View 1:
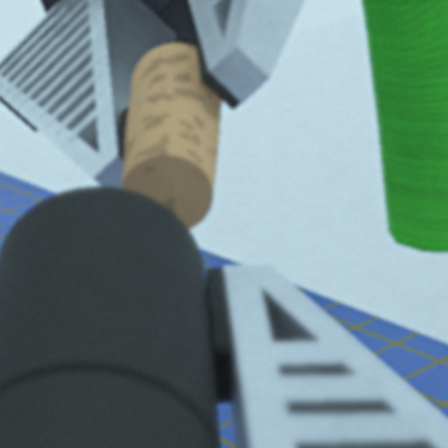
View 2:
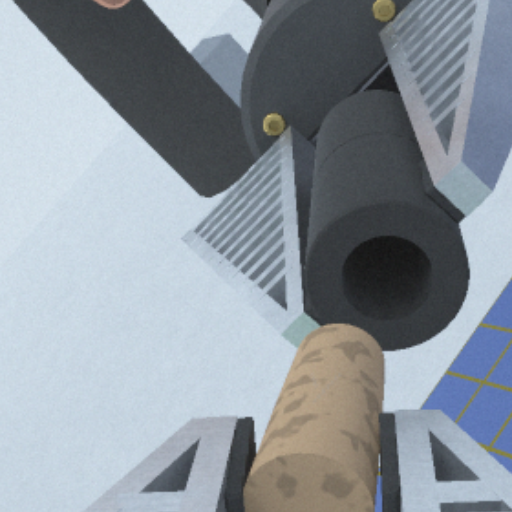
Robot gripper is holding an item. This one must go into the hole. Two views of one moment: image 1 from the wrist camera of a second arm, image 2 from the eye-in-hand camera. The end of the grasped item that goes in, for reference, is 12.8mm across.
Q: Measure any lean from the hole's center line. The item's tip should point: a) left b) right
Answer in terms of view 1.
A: b
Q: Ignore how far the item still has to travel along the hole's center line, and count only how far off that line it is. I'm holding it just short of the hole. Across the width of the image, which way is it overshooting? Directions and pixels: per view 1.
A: To the right.
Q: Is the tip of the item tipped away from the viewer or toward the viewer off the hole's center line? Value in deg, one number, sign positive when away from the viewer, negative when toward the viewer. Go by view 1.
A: 4
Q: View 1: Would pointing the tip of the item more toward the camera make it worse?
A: No
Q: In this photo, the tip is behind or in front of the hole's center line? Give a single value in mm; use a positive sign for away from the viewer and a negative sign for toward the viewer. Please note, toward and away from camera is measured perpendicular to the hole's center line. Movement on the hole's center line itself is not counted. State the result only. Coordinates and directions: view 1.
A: -1.8
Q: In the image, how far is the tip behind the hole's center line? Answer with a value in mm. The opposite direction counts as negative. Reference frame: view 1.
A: -1.8
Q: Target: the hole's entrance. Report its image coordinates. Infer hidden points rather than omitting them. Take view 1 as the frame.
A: (100, 277)
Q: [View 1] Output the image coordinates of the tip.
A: (167, 195)
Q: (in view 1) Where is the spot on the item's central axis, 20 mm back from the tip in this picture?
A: (174, 120)
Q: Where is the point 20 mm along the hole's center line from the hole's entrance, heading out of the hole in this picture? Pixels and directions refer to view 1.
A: (106, 195)
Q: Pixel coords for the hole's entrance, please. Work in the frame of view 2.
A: (387, 278)
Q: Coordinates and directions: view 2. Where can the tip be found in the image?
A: (340, 364)
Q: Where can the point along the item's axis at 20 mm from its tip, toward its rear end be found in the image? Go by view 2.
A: (321, 449)
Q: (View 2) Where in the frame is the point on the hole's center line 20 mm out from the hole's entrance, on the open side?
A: (392, 343)
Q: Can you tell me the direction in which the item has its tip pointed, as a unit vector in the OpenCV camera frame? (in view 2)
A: [0.07, -0.41, 0.91]
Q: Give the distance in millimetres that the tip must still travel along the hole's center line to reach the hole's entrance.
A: 16.9 mm
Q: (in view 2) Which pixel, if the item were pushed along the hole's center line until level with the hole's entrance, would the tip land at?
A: (341, 307)
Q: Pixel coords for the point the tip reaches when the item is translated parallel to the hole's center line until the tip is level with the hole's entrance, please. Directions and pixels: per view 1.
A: (169, 264)
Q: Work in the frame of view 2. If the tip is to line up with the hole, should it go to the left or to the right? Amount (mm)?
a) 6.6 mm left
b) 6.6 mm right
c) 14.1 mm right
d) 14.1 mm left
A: b
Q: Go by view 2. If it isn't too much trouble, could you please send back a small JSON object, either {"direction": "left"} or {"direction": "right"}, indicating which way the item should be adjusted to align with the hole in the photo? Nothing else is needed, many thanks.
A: {"direction": "right"}
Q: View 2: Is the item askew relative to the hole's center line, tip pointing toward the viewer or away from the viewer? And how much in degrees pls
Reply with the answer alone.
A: 0°
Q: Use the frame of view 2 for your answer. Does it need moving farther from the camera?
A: No.
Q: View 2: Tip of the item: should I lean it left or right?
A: Left.
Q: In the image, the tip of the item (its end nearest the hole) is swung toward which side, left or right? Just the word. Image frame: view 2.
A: right
